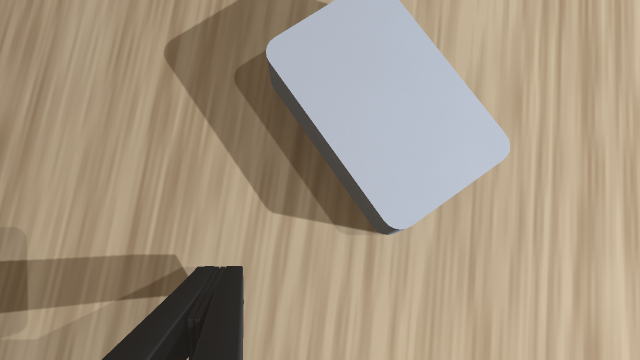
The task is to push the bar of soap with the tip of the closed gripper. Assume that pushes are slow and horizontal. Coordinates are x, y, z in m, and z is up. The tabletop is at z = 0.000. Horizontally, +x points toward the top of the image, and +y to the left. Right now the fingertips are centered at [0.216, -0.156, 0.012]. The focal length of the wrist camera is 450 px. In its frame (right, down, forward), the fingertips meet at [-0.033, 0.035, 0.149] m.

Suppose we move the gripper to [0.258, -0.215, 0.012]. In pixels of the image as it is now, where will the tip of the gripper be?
[395, 162]

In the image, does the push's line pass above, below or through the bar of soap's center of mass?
Below it

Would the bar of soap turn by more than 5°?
Yes.
